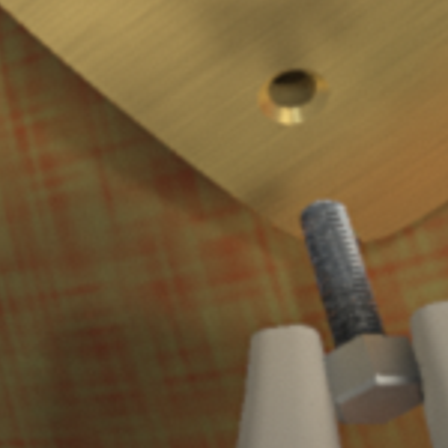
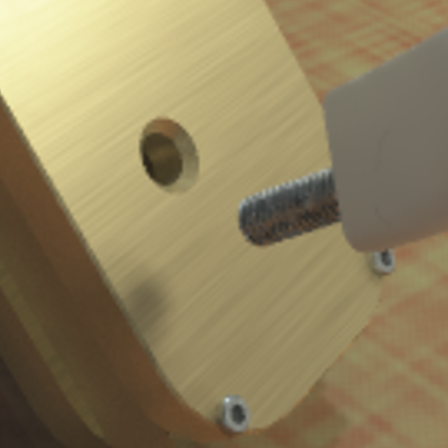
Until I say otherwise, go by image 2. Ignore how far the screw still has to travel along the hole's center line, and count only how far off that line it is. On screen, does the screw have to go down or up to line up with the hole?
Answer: Up
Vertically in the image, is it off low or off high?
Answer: Low
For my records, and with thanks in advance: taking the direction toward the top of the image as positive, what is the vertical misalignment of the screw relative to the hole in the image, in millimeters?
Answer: -10 mm
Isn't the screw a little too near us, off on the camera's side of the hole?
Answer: Yes
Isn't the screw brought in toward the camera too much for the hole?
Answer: Yes
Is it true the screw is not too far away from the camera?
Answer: Yes
